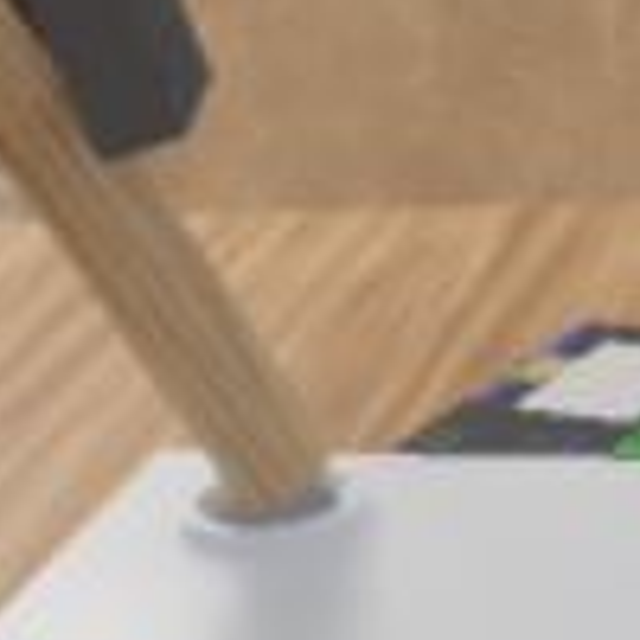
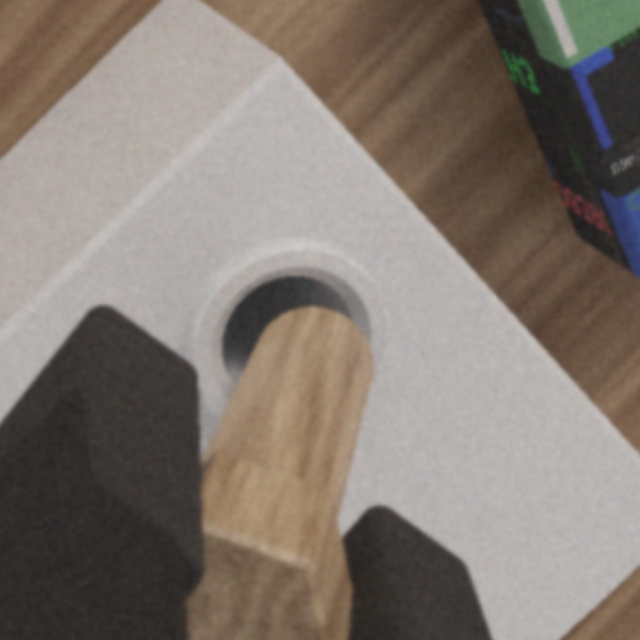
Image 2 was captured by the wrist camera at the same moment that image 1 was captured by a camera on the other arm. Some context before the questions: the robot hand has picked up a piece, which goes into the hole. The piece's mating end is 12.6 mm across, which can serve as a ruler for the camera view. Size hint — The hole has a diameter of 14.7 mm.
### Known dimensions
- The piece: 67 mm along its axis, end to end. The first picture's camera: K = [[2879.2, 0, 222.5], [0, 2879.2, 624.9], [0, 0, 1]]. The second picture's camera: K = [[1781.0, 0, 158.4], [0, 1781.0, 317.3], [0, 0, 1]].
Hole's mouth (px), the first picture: (272, 495)
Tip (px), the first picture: (285, 472)
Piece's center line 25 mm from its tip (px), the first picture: (164, 298)
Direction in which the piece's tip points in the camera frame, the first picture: [0.53, 0.73, 0.44]
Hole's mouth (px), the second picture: (292, 346)
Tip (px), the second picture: (313, 365)
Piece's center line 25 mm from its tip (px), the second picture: (285, 442)
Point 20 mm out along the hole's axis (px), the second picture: (356, 421)
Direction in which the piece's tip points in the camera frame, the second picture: [0.18, -0.25, 0.95]
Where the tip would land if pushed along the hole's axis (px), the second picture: (305, 355)
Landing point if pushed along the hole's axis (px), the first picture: (288, 495)
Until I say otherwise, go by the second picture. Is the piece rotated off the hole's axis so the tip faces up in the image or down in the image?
Down
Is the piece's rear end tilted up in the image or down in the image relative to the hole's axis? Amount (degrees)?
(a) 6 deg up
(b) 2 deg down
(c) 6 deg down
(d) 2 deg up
a
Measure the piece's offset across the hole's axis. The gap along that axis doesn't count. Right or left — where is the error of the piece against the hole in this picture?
Right
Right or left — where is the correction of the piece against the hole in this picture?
Left
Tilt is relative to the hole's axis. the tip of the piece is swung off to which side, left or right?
right
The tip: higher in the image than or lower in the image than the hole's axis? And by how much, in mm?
Lower, 1 mm
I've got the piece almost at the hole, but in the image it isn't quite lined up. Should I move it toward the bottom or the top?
top
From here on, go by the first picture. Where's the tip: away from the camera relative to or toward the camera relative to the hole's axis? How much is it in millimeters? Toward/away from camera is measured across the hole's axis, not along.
Toward, 1 mm
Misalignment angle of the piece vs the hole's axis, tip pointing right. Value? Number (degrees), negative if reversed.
25
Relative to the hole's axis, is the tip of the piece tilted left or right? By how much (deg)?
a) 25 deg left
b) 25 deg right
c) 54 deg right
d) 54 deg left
b
